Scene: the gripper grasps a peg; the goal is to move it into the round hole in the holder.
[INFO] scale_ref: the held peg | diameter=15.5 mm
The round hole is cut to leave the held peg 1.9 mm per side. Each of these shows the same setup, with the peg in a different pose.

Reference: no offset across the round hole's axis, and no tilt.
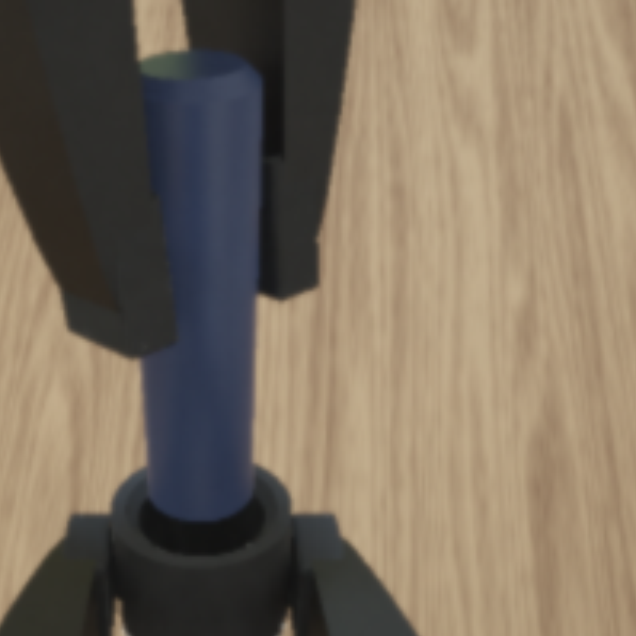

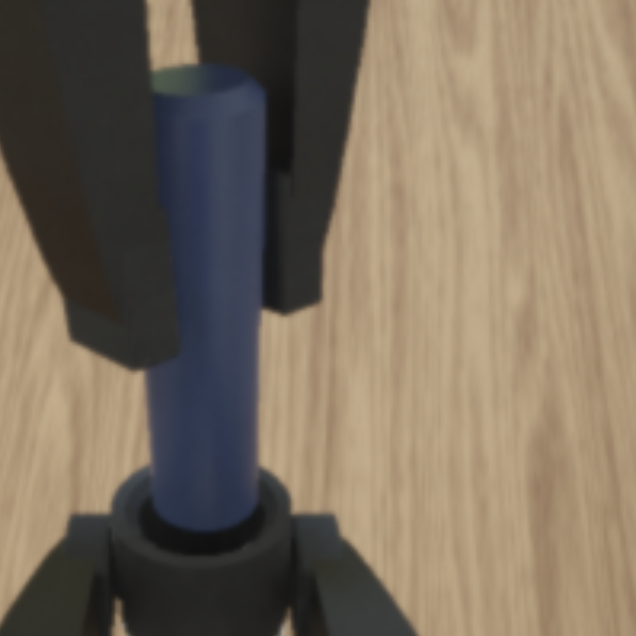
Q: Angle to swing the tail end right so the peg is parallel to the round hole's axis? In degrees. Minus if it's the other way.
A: 0
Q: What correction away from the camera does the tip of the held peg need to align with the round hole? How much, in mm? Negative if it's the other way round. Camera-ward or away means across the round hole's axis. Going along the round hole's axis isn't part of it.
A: 0.6

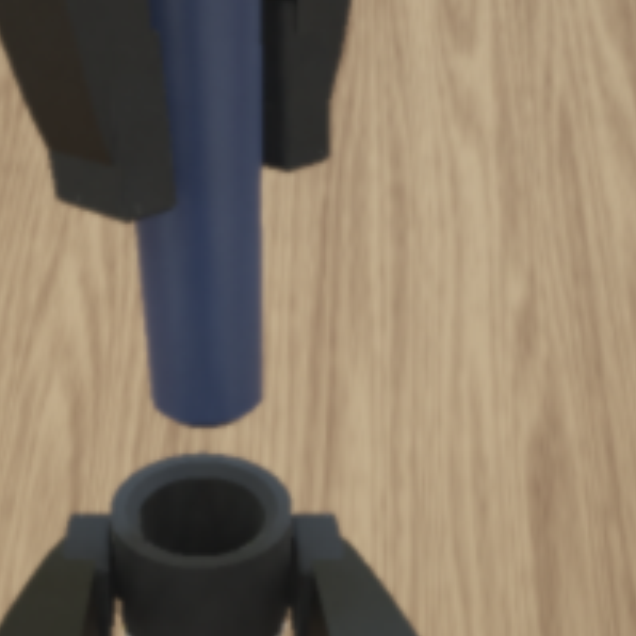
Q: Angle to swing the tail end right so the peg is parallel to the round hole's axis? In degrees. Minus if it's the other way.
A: 2
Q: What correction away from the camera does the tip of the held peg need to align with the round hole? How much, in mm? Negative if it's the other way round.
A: 0.0

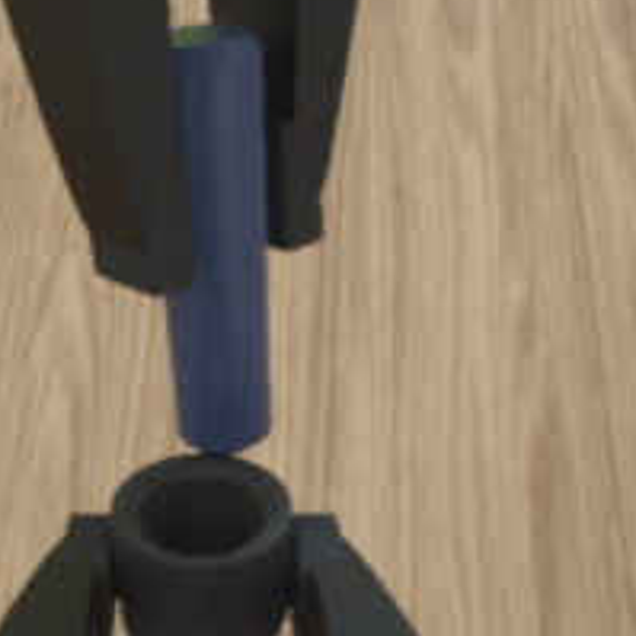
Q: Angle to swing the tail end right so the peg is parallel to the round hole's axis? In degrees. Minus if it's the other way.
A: 3
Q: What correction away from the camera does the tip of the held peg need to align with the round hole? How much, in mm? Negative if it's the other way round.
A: -18.0

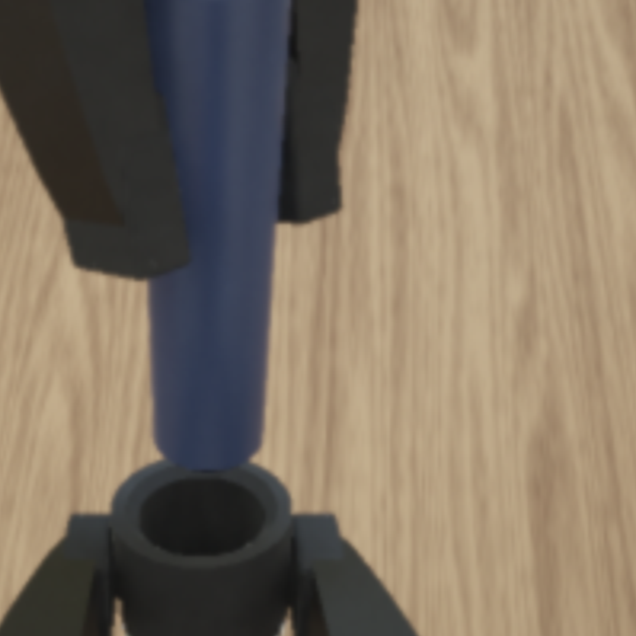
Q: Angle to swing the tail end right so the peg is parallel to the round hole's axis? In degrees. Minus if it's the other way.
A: -1
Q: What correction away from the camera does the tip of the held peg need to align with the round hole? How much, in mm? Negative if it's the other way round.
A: 1.4

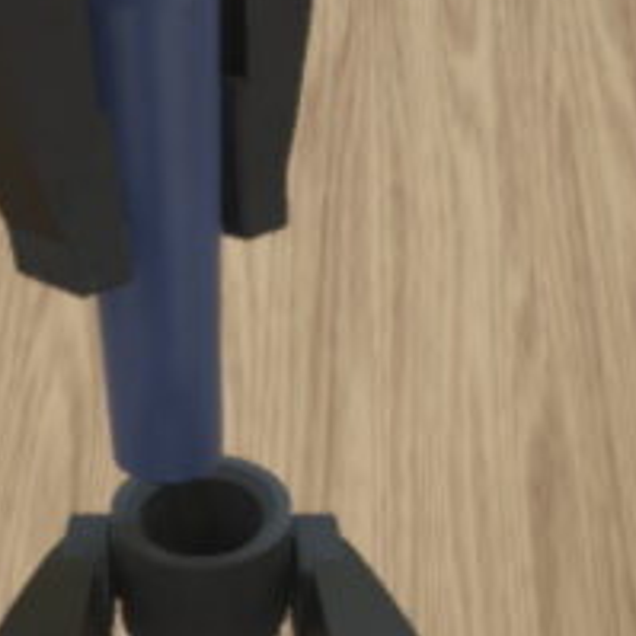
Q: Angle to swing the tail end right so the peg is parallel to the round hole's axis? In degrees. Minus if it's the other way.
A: 0
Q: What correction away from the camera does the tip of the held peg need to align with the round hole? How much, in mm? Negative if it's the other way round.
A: 3.2
